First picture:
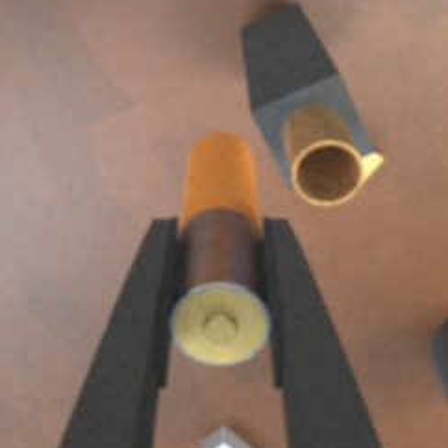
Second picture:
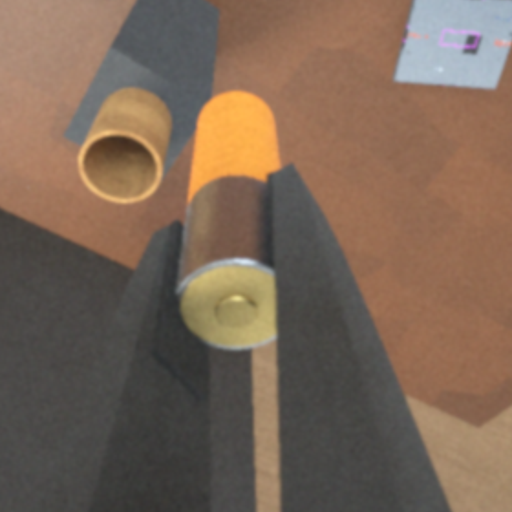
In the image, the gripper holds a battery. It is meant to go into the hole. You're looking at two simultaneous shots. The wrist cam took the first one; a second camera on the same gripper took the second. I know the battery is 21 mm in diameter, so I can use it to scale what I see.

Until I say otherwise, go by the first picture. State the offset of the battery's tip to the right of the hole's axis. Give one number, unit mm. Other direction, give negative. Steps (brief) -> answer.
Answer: Tip at (220, 160), hole at (328, 173)
Gap along the axis ≈ 1.2 mm
Pushed straight in, it lands at (220, 158)
Its miss has a component of 103.5 px to the left
Scale that way ≈ 3.05 px/mm
Offset = 103.5 / 3.05 = 33.9 mm
Answer: -33.9
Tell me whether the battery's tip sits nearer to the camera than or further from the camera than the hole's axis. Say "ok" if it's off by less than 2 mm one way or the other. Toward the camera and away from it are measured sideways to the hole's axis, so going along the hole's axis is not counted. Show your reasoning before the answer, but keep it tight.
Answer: The first picture: tip at (220, 160), hole at (328, 173)
The second picture: tip at (236, 127), hole at (120, 168)
Let g be the gap along the axis, d the offset away from the first picture's camera, and s the offset to the right in the first picture
s ≈ -33.9 mm
In the first picture it looks -14.4 mm out along the axis: 0.52 g + 0.84 d + 0.14 s = -14.4
In the second picture it looks -20.7 mm out along the axis: 0.53 g - 0.37 d + 0.76 s = -20.7
Solving: g = 1.1 mm, d = -12.2 mm
Answer: Nearer
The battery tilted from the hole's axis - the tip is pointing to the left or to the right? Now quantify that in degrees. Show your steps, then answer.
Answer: Tip at (220, 160)
50 mm back along its center line: (220, 262)
If it were straight, that would be at (220, 262)
The difference has a component of 0.0 px to the right
At about 4.13 px/mm, that's 0.0 / 4.13 = 0.0 mm
Its tail end leans asin(0.0 / 50) = 0° that way
Answer: 0°
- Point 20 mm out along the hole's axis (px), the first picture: (340, 208)
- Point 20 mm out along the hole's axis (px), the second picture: (107, 206)
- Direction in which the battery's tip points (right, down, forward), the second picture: [0.00, -0.58, 0.82]
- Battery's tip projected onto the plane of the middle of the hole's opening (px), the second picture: (236, 125)
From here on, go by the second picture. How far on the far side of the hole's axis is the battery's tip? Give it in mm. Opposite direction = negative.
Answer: -20.4
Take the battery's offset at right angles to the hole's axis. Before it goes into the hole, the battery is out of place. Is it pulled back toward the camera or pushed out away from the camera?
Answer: Pulled back
